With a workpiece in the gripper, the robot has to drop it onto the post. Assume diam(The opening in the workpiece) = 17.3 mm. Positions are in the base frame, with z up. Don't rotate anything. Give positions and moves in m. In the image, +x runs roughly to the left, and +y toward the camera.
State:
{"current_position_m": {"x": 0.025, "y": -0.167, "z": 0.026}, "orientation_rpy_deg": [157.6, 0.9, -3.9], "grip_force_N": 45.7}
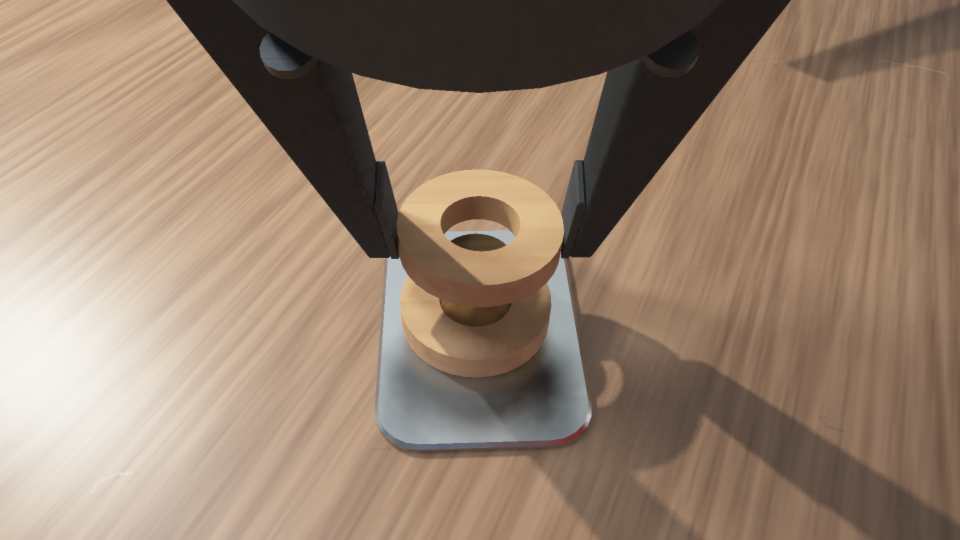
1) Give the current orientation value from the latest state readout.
[157.6, 0.9, -3.9]
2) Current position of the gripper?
{"x": 0.025, "y": -0.167, "z": 0.026}
